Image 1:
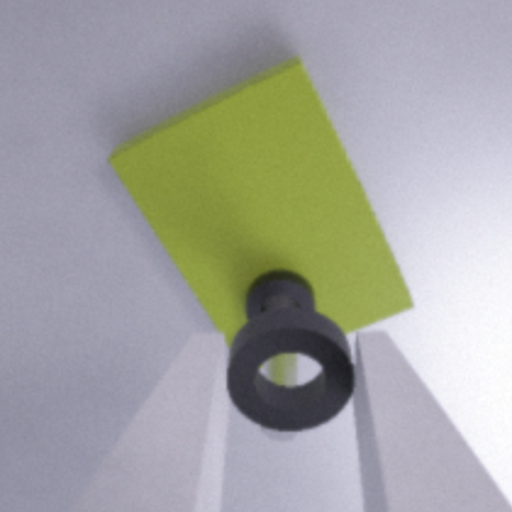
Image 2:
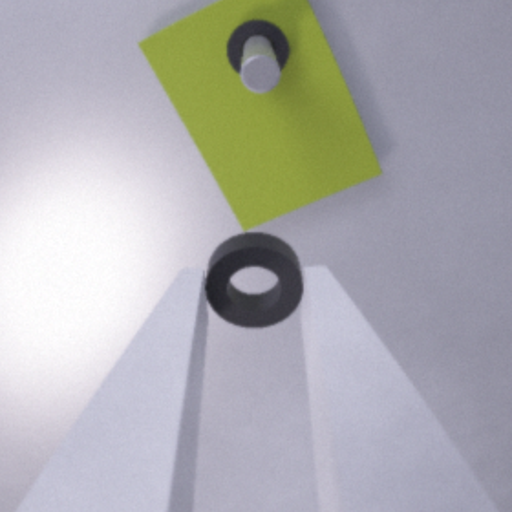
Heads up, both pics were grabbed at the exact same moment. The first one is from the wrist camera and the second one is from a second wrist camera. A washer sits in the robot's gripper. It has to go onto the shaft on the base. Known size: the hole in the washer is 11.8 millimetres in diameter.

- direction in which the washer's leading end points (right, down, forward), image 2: [0.02, -0.60, 0.80]
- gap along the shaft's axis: 26.8 mm
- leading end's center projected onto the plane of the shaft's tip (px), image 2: (253, 222)
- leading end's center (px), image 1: (290, 359)
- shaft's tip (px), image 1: (281, 429)
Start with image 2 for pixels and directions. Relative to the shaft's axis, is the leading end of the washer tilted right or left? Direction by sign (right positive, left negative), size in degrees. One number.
0
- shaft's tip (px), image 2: (260, 74)
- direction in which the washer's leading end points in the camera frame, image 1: [0.02, -0.60, 0.80]
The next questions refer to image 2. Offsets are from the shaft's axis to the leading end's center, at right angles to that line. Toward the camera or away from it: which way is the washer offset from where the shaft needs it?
Away
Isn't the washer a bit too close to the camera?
No
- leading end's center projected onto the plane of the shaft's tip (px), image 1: (288, 282)
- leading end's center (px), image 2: (254, 272)
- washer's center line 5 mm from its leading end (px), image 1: (290, 375)
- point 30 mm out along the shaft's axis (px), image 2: (262, 99)
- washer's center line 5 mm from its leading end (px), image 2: (254, 284)
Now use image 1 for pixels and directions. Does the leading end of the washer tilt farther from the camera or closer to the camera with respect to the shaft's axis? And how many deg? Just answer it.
farther, 2°
